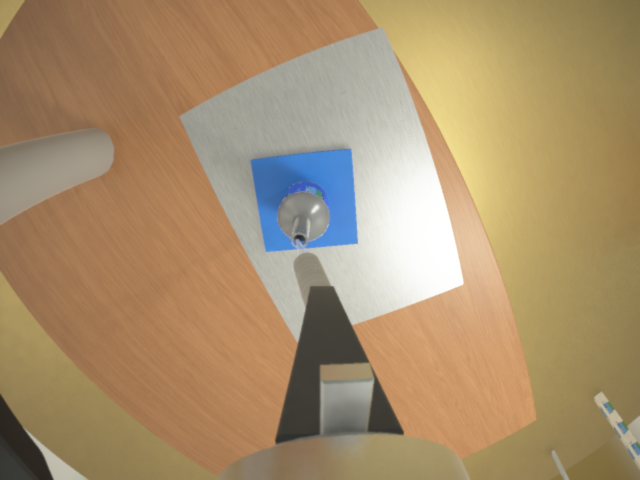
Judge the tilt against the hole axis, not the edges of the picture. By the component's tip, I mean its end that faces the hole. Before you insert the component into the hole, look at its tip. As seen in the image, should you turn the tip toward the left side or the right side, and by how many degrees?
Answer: The right side, 12 degrees
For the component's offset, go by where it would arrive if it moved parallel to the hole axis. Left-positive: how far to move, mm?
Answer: -2 mm
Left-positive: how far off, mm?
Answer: 2 mm
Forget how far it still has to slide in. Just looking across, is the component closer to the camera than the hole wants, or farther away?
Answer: closer
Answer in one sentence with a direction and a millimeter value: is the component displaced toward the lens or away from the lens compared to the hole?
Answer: It is displaced 4 mm toward the lens.
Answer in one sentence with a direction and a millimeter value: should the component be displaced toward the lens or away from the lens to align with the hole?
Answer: It should be displaced 4 mm away from the lens.
